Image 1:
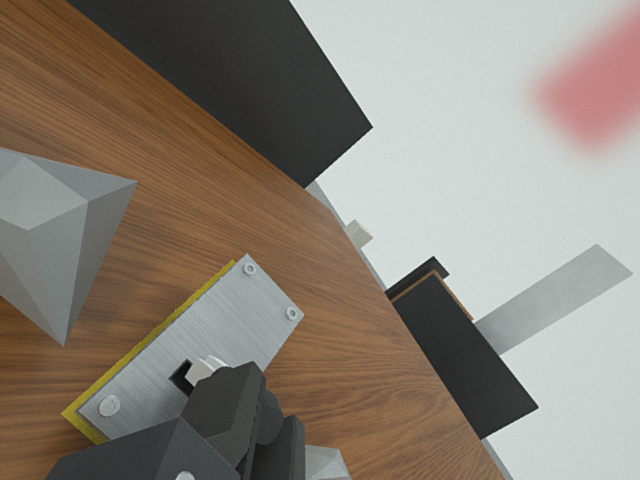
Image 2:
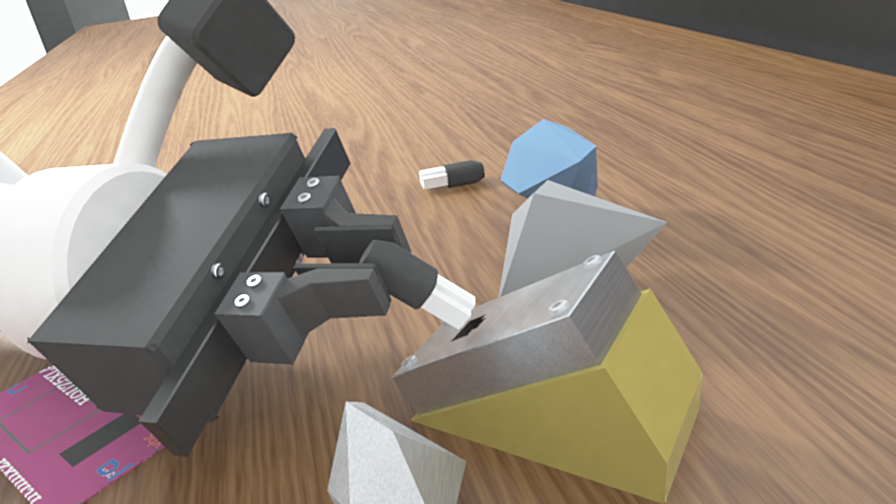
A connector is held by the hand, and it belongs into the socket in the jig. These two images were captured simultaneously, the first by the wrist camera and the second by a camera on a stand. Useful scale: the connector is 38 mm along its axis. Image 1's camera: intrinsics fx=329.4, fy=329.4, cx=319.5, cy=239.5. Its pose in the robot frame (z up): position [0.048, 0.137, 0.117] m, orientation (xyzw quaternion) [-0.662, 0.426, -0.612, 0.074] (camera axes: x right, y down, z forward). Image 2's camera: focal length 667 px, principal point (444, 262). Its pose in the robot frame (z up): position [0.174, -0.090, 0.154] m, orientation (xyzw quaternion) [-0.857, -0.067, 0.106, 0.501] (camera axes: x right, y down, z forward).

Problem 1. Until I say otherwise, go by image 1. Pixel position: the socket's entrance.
(191, 381)
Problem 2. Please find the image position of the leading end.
(205, 372)
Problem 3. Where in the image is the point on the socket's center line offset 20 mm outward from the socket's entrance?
(212, 376)
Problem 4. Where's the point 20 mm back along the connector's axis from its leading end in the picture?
(232, 396)
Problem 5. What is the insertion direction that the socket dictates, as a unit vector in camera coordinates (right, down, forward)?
[-0.58, 0.39, 0.71]
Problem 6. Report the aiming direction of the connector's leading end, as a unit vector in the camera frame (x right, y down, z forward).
[-0.66, -0.03, 0.75]
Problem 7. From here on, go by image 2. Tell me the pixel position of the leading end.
(465, 312)
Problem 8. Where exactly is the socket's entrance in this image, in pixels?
(468, 327)
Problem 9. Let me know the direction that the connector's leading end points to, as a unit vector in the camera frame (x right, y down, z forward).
[0.83, 0.51, 0.24]
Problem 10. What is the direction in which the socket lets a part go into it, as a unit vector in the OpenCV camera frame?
[0.55, 0.82, 0.14]
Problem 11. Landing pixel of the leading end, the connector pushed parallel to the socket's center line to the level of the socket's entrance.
(474, 326)
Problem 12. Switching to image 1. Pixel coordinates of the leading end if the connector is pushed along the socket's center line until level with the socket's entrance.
(199, 374)
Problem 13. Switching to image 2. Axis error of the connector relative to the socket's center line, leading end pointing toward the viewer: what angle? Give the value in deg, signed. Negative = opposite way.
-6
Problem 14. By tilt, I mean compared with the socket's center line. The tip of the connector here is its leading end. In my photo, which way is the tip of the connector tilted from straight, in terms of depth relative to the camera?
Away from the camera
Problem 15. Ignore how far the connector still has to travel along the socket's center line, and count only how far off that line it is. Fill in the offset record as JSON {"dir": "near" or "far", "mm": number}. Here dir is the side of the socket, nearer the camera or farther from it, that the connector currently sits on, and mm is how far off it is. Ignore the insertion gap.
{"dir": "near", "mm": 2.6}
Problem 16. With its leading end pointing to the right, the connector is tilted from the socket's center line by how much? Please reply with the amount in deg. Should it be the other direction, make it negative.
24
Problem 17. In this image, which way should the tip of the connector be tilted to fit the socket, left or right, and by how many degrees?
Left, 24 degrees
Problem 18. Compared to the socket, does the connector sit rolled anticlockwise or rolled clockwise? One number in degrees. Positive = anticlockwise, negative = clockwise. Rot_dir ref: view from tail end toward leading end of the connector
20
